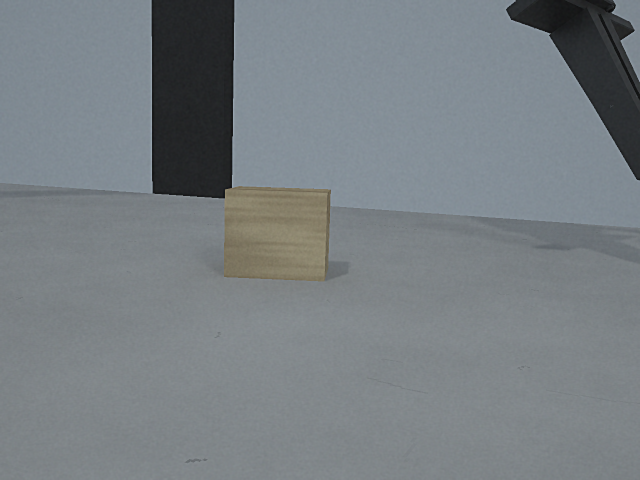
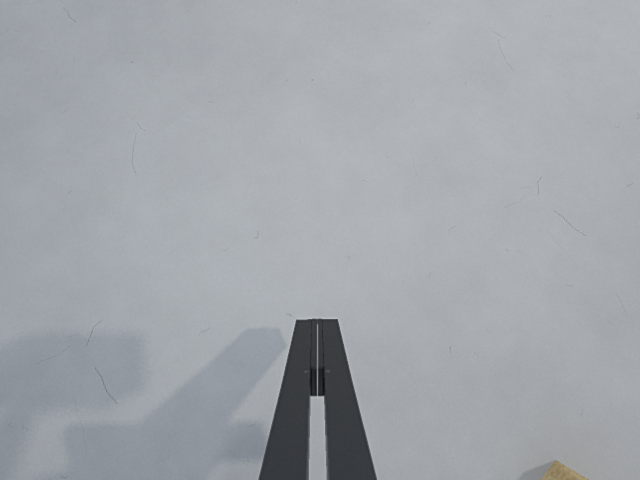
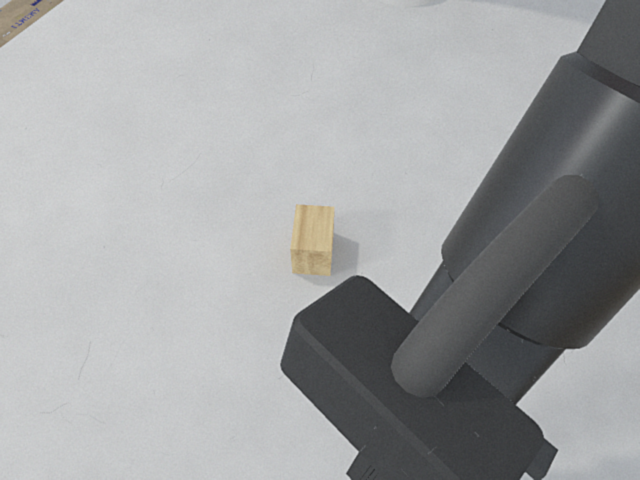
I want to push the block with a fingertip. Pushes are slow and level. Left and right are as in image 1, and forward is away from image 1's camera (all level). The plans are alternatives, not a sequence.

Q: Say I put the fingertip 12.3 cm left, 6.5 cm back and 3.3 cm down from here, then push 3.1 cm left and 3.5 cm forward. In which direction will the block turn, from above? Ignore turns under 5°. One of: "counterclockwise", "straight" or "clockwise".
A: counterclockwise

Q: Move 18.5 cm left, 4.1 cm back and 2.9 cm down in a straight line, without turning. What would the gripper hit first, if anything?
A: The block

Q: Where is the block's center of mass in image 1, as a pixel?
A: (279, 231)

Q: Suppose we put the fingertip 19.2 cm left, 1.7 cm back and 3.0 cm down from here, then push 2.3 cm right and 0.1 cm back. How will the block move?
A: It slides, and turns clockwise by about 20° (seen from above).

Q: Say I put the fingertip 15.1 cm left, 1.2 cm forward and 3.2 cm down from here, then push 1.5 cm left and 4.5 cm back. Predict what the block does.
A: It slides, and turns counterclockwise by about 50° (seen from above).

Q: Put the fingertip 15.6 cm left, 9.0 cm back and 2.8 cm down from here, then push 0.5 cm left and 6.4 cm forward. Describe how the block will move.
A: It slides, and turns clockwise by about 45° (seen from above).

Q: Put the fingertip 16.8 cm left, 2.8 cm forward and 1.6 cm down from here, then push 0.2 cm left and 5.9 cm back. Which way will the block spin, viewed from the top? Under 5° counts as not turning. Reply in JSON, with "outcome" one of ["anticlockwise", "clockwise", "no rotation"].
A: {"outcome": "anticlockwise"}

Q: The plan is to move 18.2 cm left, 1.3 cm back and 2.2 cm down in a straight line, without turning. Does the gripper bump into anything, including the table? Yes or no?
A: Yes

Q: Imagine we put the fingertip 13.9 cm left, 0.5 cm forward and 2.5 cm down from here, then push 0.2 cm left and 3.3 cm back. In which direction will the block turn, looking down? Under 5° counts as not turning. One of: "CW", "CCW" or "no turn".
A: CW

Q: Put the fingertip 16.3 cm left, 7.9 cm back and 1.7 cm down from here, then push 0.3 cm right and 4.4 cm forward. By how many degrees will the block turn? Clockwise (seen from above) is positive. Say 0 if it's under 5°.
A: 43

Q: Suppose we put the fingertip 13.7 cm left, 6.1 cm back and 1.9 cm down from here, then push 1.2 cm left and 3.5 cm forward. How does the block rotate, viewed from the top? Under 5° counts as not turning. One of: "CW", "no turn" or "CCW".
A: CCW

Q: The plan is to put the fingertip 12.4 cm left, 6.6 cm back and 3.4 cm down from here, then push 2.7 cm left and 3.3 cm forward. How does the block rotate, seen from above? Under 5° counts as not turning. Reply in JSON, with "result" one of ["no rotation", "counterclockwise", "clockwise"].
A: {"result": "counterclockwise"}

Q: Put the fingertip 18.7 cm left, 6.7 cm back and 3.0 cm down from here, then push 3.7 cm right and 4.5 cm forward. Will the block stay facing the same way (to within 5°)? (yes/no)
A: no
